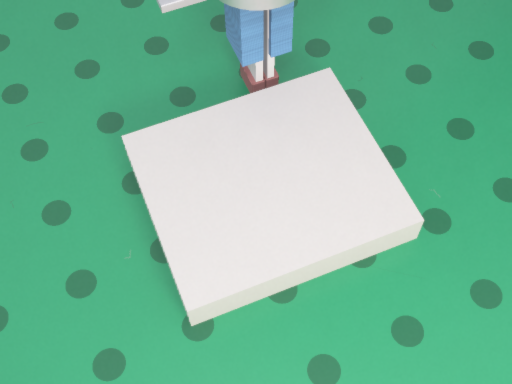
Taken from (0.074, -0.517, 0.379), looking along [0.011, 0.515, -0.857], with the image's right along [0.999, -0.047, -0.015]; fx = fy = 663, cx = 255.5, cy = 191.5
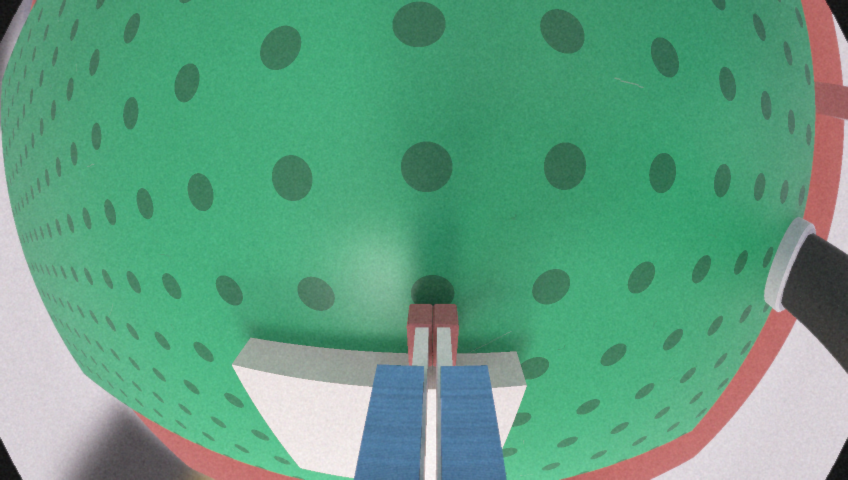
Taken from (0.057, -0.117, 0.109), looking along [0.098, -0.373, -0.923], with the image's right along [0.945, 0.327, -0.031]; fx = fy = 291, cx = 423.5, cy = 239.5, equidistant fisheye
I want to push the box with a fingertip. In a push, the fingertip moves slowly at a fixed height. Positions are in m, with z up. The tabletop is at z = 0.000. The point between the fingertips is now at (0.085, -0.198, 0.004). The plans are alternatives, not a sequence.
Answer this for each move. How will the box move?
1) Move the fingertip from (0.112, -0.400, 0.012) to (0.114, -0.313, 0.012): It slides, and turns counterclockwise by about 10° (seen from above).
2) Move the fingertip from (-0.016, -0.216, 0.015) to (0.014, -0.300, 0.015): It slides, and turns counterclockwise by about 25° (seen from above).
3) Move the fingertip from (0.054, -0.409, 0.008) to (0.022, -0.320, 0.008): It slides, and turns clockwise by about 30° (seen from above).
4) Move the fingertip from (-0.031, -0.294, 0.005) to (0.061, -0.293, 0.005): It slides along with almost no turn.
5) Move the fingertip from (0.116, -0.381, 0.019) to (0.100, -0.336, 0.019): It slides along with almost no turn.
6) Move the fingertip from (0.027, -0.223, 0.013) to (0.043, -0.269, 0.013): It slides, and turns counterclockwise by about 10° (seen from above).
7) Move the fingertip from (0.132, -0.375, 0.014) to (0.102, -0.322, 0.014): It slides along with almost no turn.
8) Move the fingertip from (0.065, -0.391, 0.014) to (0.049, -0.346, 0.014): It slides, and turns clockwise by about 15° (seen from above).
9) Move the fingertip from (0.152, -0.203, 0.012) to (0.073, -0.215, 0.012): It slides, and turns counterclockwise by about 30° (seen from above).
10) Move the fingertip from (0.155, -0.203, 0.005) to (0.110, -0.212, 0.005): It slides, and turns counterclockwise by about 15° (seen from above).
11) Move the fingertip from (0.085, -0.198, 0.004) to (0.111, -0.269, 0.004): It slides, and turns clockwise by about 15° (seen from above).
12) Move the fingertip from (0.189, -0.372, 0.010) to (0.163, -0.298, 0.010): It slides, and turns counterclockwise by about 20° (seen from above).
